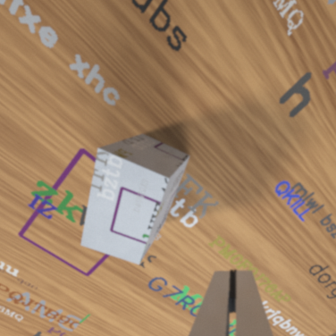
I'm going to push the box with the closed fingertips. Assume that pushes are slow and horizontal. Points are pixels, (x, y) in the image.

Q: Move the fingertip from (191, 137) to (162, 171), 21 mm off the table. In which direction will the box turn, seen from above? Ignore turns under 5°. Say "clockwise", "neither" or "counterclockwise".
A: neither
